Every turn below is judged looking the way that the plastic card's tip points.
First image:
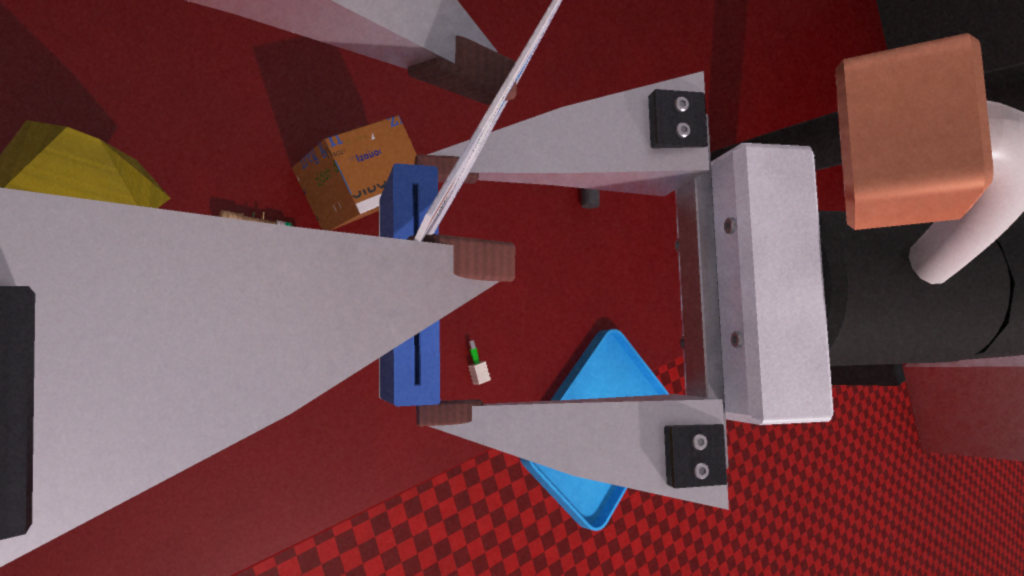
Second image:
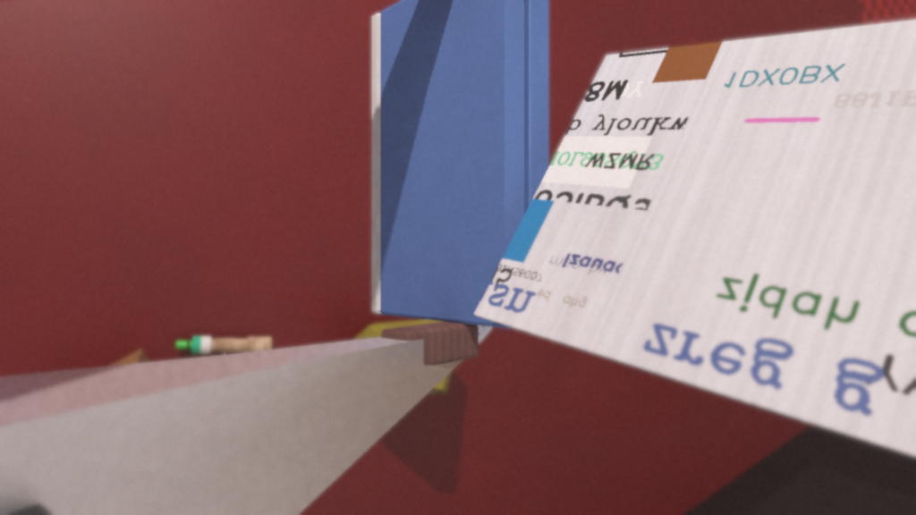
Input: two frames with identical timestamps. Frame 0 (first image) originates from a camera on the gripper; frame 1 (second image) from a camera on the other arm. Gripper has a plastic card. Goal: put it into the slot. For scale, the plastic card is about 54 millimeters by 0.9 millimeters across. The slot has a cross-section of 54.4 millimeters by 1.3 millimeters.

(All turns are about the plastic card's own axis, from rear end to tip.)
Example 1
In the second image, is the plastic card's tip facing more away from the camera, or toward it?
away

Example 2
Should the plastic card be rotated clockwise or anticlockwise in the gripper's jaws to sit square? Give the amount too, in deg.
30.0° anticlockwise

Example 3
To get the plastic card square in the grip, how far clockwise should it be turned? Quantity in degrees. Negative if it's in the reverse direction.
-30.0
